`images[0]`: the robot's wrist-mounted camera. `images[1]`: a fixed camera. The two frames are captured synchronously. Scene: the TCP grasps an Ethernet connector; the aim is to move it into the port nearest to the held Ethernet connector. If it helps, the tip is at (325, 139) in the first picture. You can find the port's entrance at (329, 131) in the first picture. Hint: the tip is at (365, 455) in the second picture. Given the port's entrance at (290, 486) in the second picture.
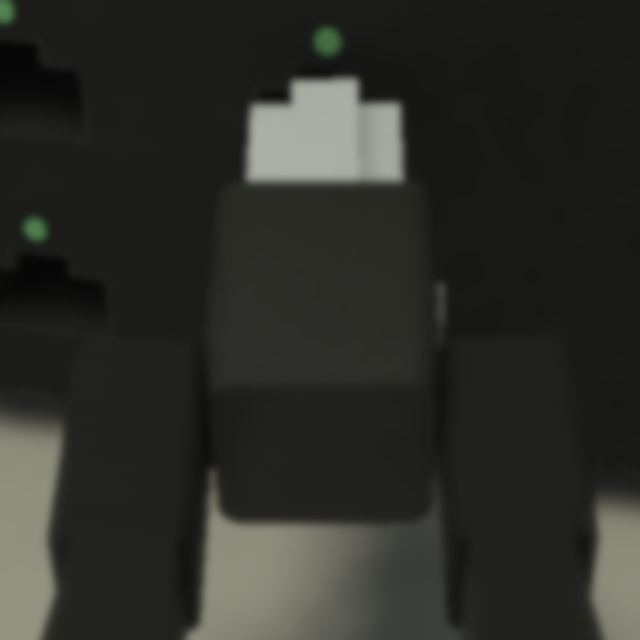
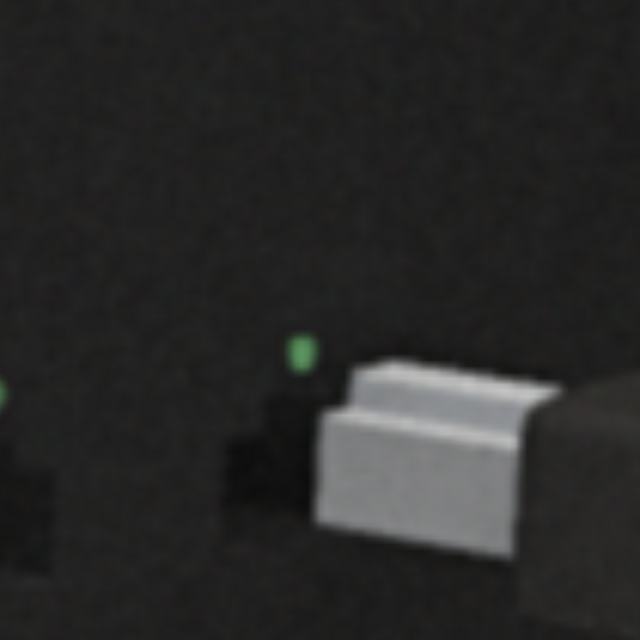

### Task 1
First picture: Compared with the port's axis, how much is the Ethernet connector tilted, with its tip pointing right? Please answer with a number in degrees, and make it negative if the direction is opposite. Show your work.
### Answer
Tip at (325, 139)
30 mm back along its center line: (324, 381)
If it were straight, that would be at (237, 380)
The difference has a component of 81.9 px right
At about 14.55 px/mm, that's 81.9 / 14.55 = 5.6 mm
Its rear end leans asin(5.6 / 30) = 11° that way, so its tip points left
So: -11
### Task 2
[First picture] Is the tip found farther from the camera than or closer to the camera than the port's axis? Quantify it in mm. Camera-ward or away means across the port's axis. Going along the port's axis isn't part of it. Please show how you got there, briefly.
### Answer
The first picture: tip at (325, 139), port at (329, 131)
The second picture: tip at (365, 455), port at (290, 486)
Let g be the gap along the axis, d the offset away from the first picture's camera, and s the offset to the right in the first picture
s ≈ 0.0 mm
In the first picture it looks 0.7 mm out along the axis: 0.58 g + 0.82 d = 0.7
In the second picture it looks 4.1 mm out along the axis: 0.75 g - 0.02 d + 0.66 s = 4.1
Solving: g = 5.4 mm, d = -3.0 mm
So: Closer, 3.0 mm
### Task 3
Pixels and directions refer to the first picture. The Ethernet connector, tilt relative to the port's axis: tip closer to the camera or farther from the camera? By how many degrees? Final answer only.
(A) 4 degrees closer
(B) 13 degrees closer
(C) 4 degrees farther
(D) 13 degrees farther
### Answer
C
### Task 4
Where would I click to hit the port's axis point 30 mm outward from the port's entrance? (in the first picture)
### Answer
(245, 360)
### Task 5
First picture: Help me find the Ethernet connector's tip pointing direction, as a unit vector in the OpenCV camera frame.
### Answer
[0.01, -0.70, 0.71]
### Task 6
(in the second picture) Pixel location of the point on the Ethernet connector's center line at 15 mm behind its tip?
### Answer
(573, 491)
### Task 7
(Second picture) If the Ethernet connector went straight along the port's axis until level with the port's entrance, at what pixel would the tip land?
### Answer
(302, 440)
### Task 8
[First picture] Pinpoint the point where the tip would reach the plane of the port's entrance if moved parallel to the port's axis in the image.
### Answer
(339, 102)
